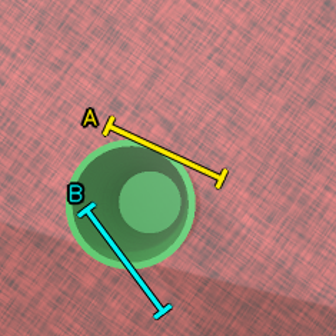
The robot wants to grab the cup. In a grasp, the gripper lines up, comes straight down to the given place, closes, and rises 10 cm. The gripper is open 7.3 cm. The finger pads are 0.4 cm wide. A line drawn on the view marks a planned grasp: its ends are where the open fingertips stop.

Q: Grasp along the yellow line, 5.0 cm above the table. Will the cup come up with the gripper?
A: No
